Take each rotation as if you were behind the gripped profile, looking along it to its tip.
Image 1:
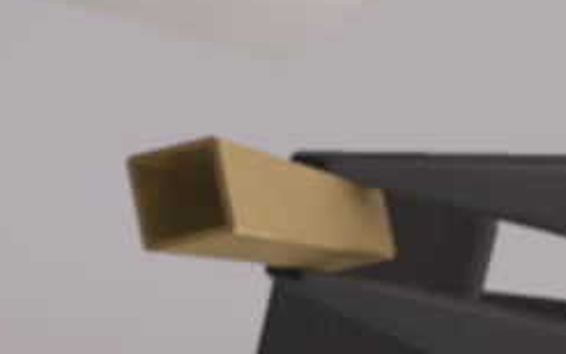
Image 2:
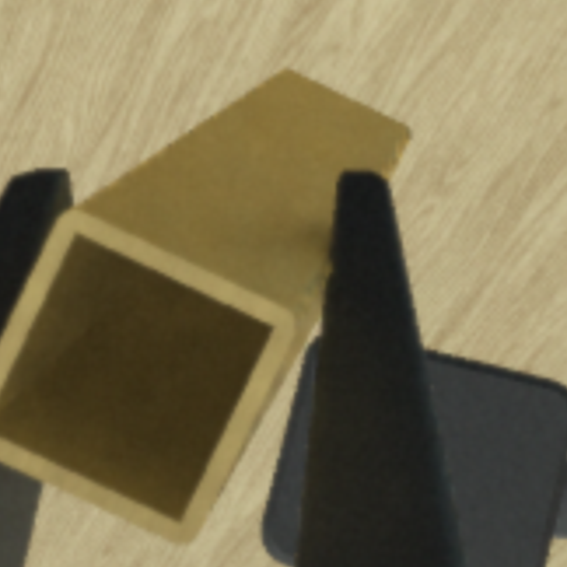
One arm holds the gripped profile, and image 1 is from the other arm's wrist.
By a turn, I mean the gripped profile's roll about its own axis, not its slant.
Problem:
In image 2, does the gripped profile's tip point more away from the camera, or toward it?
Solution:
away

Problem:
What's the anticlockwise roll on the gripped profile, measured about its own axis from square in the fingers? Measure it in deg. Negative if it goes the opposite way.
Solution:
-25
